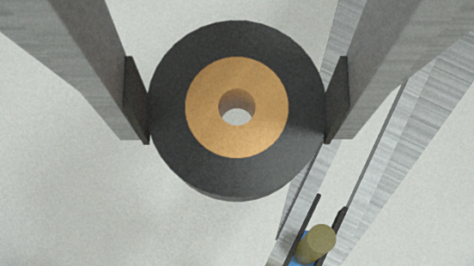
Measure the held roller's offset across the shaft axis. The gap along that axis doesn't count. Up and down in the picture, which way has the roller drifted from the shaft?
Up

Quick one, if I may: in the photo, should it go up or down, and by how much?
Down, 25.0 mm

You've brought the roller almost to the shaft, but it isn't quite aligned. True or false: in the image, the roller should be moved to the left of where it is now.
False

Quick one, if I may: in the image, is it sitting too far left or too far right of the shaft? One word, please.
left

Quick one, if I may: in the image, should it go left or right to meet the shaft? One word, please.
right

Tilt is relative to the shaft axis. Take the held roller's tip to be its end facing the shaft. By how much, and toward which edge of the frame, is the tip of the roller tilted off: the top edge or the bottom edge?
7° toward the top edge
